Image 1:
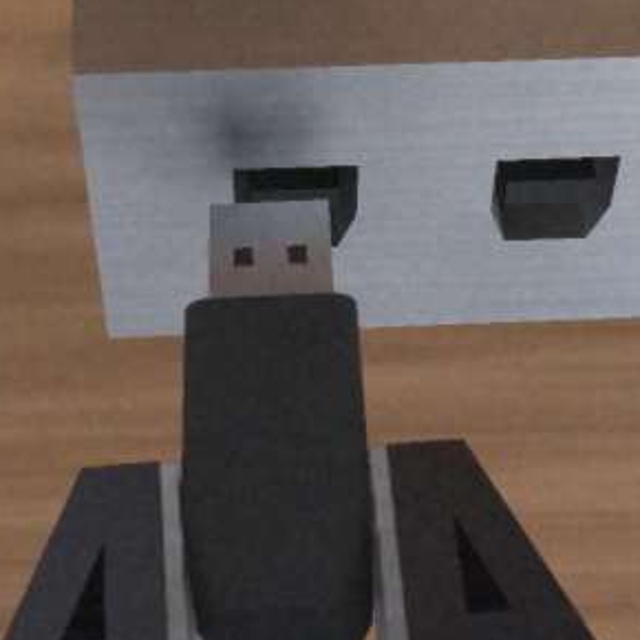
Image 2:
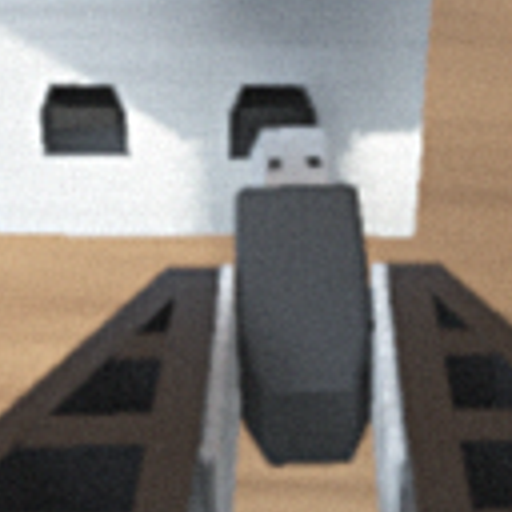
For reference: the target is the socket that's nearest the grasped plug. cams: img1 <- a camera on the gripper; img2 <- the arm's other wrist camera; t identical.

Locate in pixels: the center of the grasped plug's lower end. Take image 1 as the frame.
[271, 242]
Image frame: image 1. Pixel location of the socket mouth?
[295, 209]
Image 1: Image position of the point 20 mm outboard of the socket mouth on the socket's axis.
[312, 434]
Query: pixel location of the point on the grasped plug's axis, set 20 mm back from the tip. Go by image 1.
[277, 454]
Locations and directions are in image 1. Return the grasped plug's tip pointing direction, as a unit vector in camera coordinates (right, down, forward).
[-0.04, -0.79, 0.62]
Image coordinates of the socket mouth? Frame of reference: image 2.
[273, 122]
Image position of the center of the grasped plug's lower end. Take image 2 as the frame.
[292, 159]
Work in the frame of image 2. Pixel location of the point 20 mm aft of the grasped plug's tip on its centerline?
[301, 297]
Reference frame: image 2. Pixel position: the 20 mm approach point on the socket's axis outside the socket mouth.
[272, 231]
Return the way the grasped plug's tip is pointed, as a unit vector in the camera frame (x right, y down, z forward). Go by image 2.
[-0.04, -0.69, 0.72]
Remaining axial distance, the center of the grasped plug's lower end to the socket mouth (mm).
4.5 mm
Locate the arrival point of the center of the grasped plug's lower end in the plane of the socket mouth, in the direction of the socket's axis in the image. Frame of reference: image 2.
[292, 136]
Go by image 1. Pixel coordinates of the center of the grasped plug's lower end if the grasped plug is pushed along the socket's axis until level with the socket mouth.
[268, 194]
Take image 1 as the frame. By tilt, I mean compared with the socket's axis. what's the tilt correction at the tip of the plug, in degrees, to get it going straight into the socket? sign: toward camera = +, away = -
+7°
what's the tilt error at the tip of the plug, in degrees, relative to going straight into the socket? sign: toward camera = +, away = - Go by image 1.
-7°
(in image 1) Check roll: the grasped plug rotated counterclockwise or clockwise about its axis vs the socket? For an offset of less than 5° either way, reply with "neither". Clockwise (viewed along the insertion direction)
neither
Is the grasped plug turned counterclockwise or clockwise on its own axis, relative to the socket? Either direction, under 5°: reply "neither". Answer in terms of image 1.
neither
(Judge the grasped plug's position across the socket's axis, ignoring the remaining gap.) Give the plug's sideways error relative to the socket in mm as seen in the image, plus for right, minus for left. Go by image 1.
-1.8 mm
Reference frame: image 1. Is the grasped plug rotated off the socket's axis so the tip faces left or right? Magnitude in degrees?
1° right
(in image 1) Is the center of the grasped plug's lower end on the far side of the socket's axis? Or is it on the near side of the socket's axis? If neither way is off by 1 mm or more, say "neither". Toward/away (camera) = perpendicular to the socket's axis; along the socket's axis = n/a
Near side
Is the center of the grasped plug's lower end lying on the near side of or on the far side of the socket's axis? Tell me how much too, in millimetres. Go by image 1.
1.6 mm to the near side
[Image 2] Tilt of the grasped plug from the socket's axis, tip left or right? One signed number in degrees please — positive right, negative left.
-1
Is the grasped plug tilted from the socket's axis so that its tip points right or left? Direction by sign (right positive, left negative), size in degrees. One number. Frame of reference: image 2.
-1
